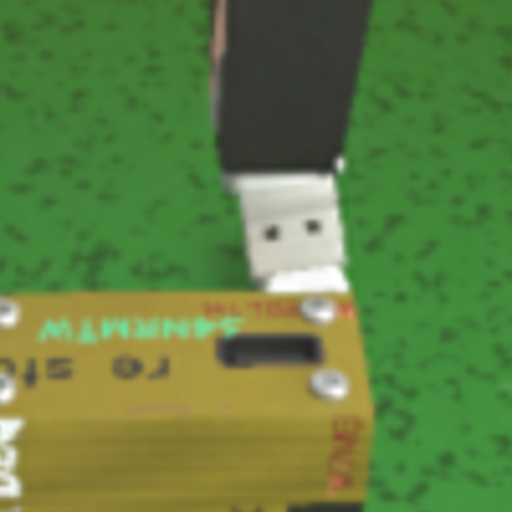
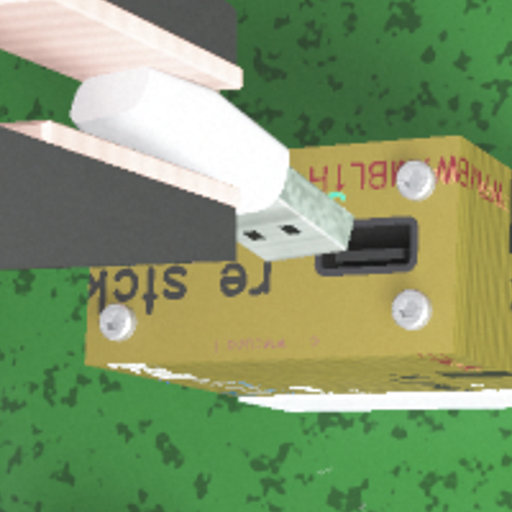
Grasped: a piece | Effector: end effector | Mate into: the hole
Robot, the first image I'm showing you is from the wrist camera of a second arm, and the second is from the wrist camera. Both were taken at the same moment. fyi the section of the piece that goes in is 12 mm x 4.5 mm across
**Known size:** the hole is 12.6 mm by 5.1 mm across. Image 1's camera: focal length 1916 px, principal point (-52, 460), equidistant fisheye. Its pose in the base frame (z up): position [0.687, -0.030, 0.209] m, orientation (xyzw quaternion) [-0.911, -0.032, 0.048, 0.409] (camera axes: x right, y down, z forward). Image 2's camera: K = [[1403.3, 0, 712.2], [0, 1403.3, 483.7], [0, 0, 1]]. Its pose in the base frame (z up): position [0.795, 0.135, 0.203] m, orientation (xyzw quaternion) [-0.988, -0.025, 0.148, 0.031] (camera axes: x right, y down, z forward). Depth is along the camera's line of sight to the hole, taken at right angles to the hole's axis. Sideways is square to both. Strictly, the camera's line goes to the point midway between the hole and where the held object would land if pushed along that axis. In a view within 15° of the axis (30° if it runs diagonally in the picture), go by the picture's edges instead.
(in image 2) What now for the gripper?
Tilt the piece's tail end 11° toward the bottom of the picture and 16° nearer to the camera, pivoting on its leading end. Move the piece 1.8 mm toward the top of the picture and 3.7 mm further from the camera. Then push it straight in.
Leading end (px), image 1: (298, 266)
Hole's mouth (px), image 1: (270, 350)
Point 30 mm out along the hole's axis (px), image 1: (279, 161)
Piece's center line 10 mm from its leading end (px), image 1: (286, 192)
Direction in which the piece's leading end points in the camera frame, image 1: [0.21, 0.89, 0.40]
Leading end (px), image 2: (311, 239)
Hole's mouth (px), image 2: (365, 246)
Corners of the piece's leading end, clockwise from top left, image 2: (275, 228), (356, 216), (348, 251), (267, 263)
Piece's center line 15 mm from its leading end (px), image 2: (215, 170)
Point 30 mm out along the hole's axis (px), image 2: (215, 181)
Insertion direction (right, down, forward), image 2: [0.29, 0.07, 0.95]
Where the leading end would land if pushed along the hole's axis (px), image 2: (384, 270)
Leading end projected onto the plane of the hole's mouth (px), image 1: (291, 364)
